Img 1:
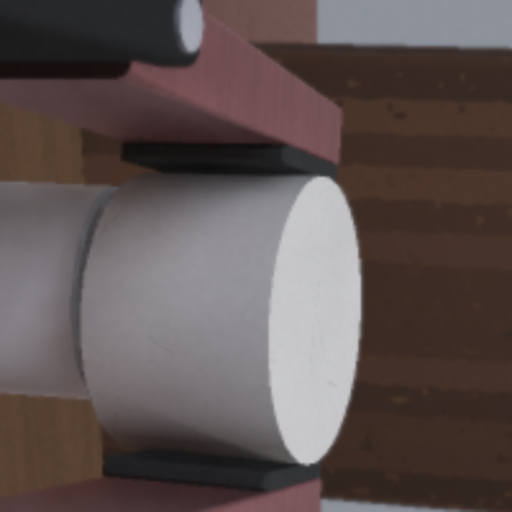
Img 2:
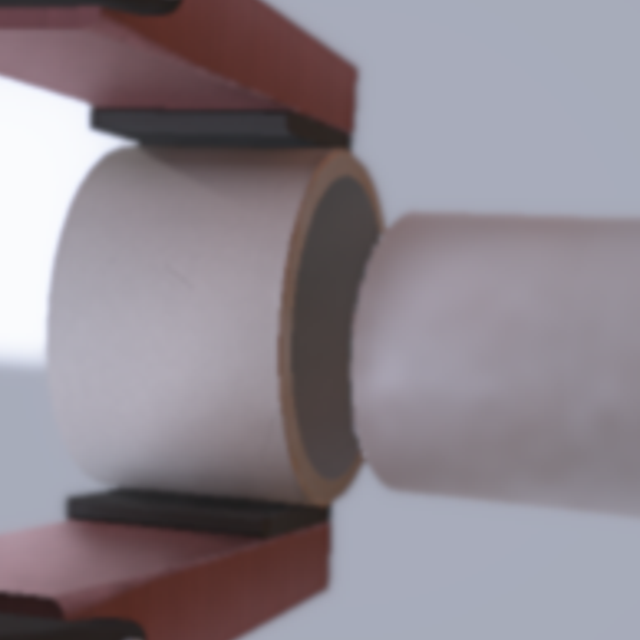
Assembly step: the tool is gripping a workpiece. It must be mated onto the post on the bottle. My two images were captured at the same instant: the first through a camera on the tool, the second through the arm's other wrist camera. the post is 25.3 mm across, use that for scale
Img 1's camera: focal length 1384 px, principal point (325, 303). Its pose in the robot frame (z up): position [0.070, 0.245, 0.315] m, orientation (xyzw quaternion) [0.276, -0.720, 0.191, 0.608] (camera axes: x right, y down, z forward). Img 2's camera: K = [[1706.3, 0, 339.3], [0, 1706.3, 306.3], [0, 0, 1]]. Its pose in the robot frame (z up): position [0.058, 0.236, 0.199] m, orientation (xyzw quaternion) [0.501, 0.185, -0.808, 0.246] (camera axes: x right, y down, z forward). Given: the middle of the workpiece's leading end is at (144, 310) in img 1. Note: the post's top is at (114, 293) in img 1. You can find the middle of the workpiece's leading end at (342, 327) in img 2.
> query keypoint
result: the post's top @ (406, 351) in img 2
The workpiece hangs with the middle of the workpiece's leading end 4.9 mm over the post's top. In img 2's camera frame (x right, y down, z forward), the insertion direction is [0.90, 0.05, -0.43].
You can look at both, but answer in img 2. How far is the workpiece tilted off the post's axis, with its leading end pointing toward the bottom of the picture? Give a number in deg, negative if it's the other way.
0

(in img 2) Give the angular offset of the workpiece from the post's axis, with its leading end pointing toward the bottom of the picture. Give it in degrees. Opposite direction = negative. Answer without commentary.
0

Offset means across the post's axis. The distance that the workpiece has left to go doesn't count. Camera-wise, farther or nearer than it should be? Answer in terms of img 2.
Nearer

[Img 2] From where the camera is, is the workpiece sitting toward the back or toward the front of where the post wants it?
front

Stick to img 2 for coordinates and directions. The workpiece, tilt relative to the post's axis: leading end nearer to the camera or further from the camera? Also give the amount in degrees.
7 deg further

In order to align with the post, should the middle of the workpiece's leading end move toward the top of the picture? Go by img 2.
No

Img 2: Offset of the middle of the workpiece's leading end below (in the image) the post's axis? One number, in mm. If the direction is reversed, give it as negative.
-1.7
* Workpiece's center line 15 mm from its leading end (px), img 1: (266, 317)
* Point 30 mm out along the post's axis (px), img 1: (365, 309)
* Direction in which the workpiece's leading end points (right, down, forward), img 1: [-0.95, -0.05, 0.31]
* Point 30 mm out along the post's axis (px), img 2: (123, 331)
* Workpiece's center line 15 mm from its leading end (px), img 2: (187, 319)
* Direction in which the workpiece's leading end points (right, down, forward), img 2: [0.95, 0.05, -0.31]
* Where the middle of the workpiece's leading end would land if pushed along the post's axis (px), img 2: (392, 330)
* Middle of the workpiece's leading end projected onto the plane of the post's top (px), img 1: (103, 308)

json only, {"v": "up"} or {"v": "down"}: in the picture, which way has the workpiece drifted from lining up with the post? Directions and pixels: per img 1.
{"v": "down"}

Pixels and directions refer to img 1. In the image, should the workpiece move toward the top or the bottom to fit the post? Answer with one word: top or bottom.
top
